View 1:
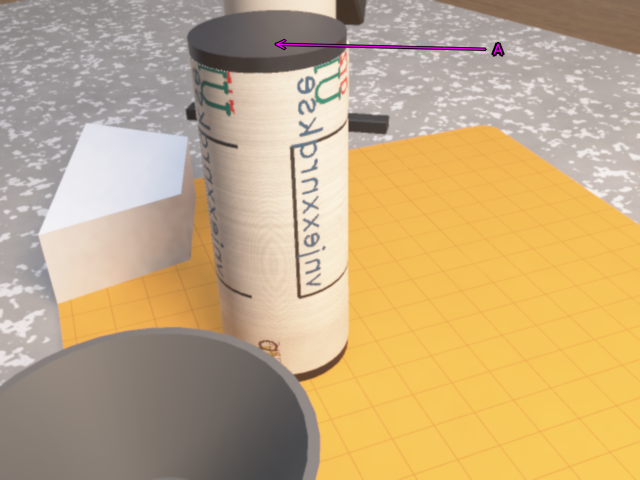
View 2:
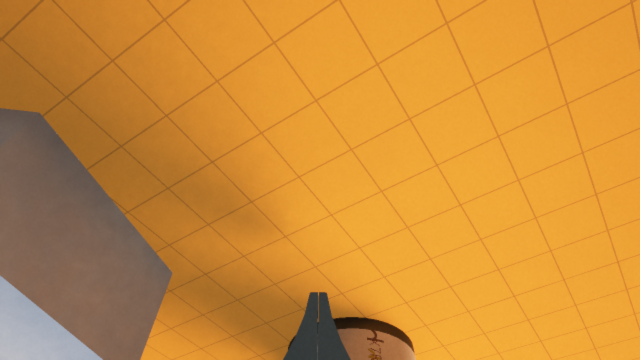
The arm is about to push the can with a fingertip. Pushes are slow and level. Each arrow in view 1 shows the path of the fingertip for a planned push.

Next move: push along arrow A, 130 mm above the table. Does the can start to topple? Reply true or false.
true
